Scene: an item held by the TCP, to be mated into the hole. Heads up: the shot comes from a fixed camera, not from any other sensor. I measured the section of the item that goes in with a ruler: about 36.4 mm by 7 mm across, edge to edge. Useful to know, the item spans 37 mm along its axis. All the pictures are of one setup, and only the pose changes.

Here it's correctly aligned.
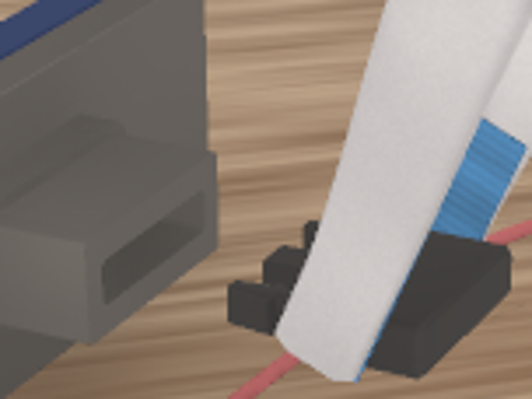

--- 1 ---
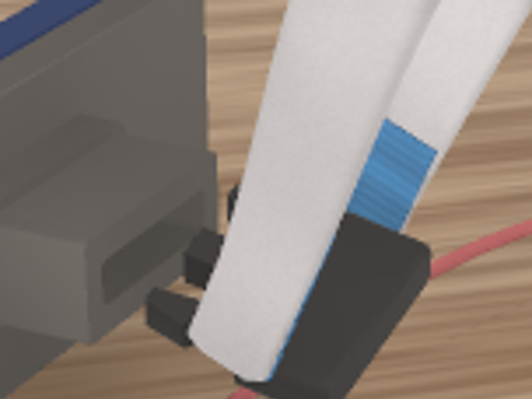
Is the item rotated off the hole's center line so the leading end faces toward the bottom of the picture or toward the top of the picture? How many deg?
Up, 10°
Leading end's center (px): (191, 253)
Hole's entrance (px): (155, 246)
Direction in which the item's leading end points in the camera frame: [-0.90, -0.41, 0.17]

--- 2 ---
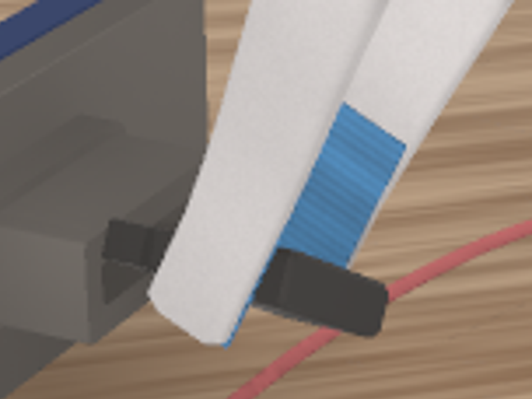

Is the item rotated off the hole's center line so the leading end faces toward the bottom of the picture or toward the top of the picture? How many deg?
Up, 1°
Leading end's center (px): (152, 253)
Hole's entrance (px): (155, 246)
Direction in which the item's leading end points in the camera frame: [-0.90, -0.27, 0.33]

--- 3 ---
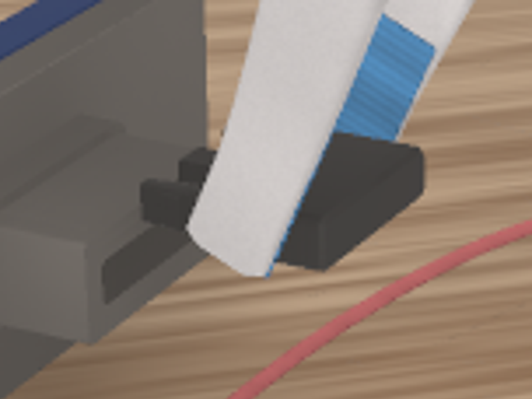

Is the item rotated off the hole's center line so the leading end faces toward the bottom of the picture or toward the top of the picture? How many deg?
0°
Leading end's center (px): (187, 171)
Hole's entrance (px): (155, 246)
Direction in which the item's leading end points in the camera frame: [-0.92, -0.25, 0.32]

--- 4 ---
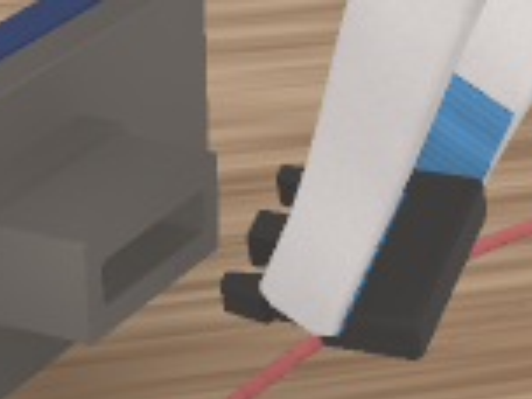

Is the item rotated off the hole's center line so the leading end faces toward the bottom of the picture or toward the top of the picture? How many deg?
Down, 2°
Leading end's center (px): (254, 237)
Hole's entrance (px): (155, 246)
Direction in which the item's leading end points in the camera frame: [-0.96, -0.19, 0.21]

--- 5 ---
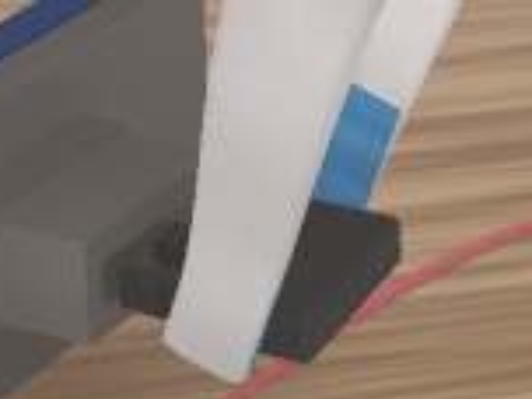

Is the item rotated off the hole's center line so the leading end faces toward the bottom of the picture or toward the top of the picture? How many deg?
0°
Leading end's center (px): (162, 247)
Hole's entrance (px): (155, 246)
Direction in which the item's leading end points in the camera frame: [-0.93, -0.25, 0.27]
